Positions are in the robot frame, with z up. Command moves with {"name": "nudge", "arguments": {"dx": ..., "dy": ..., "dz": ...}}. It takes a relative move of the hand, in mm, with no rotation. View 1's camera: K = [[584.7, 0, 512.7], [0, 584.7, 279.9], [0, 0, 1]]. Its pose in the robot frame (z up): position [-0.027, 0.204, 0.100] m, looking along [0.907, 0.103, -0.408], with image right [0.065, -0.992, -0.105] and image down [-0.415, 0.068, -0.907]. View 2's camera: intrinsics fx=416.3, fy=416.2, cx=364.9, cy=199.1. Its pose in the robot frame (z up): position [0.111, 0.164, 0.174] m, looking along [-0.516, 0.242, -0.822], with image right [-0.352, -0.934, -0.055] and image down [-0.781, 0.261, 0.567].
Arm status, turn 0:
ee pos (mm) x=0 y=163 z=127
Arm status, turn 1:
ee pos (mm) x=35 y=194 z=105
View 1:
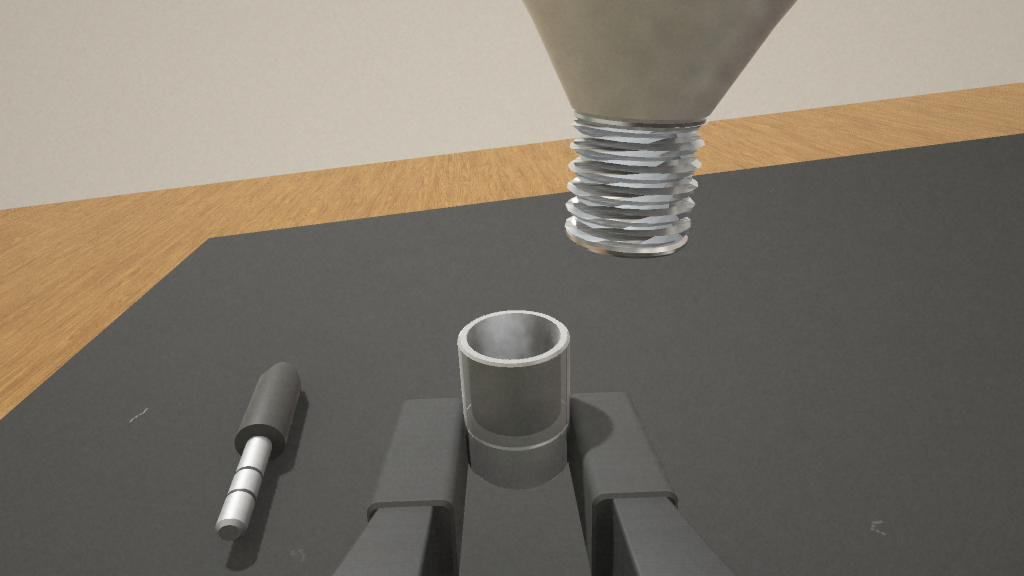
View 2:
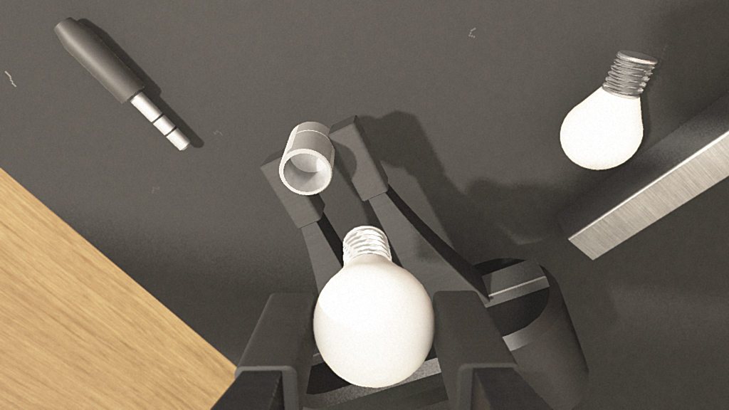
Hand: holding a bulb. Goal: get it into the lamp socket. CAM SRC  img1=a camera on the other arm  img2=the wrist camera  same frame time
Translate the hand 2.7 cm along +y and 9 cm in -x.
{"name": "nudge", "arguments": {"dx": -90, "dy": 27, "dz": 0}}
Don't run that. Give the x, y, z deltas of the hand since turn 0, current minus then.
x=35 y=31 z=-22
